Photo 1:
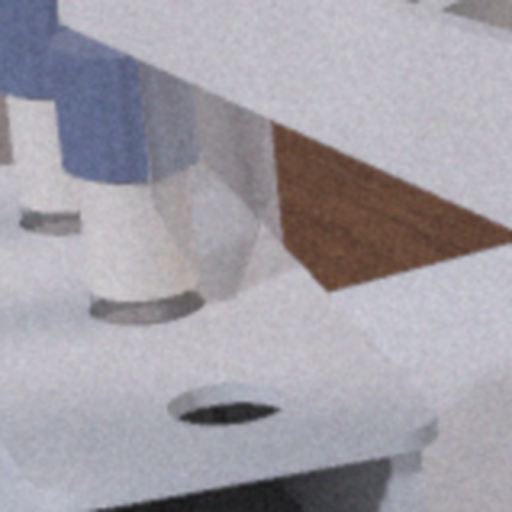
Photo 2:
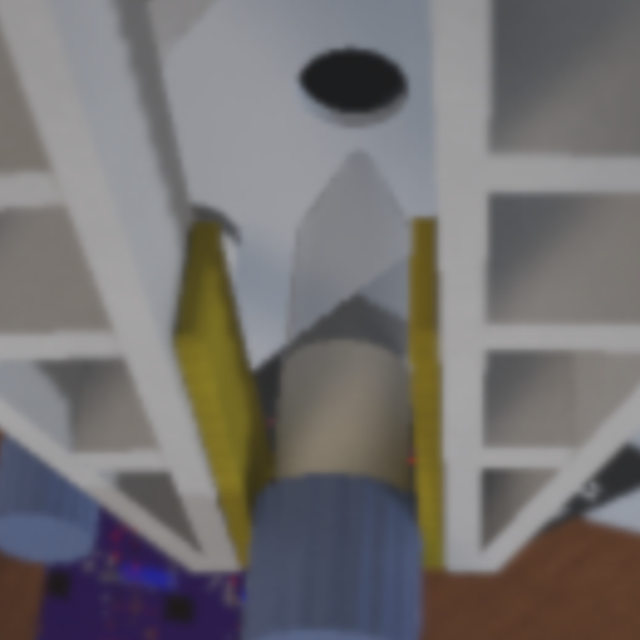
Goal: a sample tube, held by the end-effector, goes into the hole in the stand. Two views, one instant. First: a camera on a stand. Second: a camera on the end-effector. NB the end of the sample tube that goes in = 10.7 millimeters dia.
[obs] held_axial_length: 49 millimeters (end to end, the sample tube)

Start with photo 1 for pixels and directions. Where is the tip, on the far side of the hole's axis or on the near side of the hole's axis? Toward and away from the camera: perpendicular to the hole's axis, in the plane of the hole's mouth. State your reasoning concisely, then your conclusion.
Photo 1: tip at (222, 297), hole at (228, 403)
Photo 2: tip at (360, 160), hole at (352, 88)
Let g be the gap along the axis, d the offset away from photo 1's camera, and s the offset to the right in photo 1
s ≈ 0.4 mm
In photo 1 it looks 9.9 mm out along the axis: 0.93 g + 0.36 d = 9.9
In photo 2 it looks 1.2 mm across the axis (right is positive): -0.76 d - 0.65 s = 1.2
Solving: g = 11.4 mm, d = -1.9 mm
Answer: near side
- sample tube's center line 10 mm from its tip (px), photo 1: (211, 194)
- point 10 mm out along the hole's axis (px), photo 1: (218, 303)
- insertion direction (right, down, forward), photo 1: [0.00, 0.92, 0.39]
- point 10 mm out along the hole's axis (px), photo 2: (348, 161)
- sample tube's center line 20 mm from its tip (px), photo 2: (349, 335)
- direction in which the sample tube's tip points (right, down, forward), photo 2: [0.04, -0.90, 0.43]
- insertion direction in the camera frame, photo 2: [0.02, -0.89, 0.45]
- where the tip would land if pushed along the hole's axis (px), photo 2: (364, 78)
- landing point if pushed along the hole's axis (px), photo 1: (233, 410)
